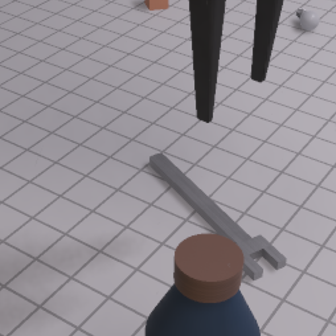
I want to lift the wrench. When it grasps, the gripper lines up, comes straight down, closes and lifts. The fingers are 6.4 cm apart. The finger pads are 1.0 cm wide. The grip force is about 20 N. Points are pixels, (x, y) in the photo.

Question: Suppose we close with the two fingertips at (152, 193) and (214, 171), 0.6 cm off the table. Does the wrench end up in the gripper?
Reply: Yes
